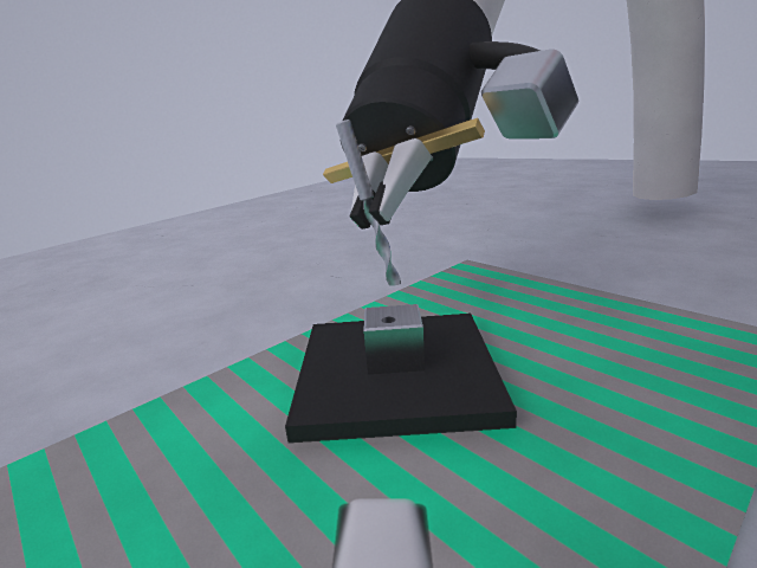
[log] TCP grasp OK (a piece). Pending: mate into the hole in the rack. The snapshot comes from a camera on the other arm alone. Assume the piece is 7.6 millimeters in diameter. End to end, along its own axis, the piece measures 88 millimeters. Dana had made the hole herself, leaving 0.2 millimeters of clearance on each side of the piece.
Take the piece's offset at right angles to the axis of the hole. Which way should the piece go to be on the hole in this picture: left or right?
left

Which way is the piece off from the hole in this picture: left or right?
right

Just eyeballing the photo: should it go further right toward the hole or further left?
It should go further left.

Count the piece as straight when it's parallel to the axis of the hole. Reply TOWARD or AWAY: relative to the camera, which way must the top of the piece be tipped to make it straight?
TOWARD

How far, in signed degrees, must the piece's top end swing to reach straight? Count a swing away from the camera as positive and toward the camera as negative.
-5°

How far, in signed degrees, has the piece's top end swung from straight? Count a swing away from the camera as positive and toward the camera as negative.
+5°

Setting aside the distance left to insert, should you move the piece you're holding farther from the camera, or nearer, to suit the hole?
Nearer

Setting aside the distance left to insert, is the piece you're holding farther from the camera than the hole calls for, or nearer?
Farther

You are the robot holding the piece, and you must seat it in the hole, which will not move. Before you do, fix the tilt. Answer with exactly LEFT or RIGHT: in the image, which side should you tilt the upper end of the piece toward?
RIGHT

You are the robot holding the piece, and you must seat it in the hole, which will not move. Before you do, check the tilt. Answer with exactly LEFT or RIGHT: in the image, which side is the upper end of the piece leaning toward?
LEFT

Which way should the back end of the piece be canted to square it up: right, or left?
It should be canted right.
